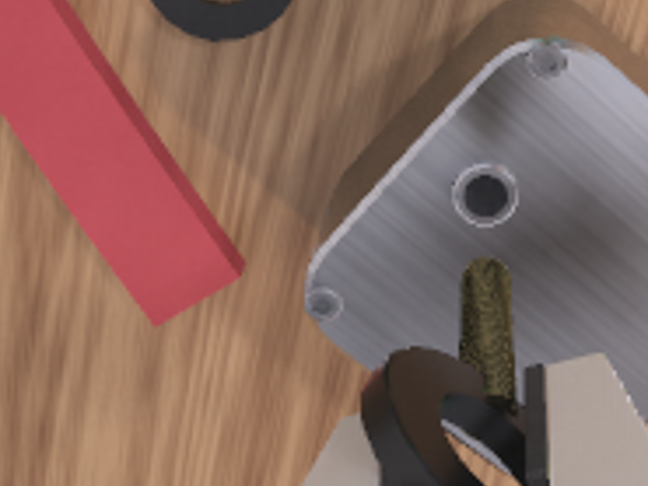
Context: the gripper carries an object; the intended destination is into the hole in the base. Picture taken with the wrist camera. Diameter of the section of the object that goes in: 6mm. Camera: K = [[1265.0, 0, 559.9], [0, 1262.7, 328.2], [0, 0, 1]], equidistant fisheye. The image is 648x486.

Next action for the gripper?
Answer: It's lined up and straight, so guide it straight in.
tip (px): (486, 278)
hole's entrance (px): (485, 196)
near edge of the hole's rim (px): (485, 175)
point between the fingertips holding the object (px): (484, 428)
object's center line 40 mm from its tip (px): (487, 452)
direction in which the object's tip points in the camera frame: [-0.06, -0.44, 0.90]
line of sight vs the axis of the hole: 20.0°
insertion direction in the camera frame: [-0.06, -0.44, 0.90]
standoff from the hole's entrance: 29 mm
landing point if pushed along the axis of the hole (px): (485, 196)
